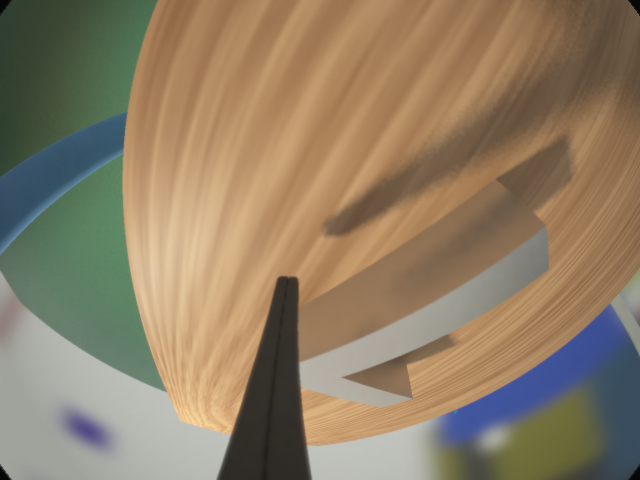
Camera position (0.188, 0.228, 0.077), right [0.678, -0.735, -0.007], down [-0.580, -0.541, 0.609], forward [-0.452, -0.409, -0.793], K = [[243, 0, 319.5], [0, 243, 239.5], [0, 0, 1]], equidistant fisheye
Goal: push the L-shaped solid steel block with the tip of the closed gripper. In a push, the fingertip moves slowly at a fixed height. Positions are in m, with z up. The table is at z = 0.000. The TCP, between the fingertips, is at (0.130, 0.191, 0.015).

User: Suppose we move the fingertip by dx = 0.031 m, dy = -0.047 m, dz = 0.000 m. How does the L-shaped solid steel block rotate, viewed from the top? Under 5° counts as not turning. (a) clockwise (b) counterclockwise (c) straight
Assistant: a

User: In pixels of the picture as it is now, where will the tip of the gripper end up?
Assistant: (422, 294)

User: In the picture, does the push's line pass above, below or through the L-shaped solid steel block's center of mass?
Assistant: Above it
